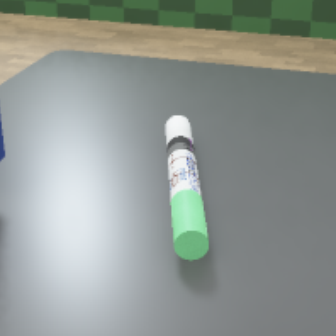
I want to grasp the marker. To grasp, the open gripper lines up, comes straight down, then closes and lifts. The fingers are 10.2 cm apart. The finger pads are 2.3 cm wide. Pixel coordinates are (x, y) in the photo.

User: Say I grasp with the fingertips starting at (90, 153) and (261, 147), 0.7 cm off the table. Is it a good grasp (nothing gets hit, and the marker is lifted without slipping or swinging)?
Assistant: Yes.
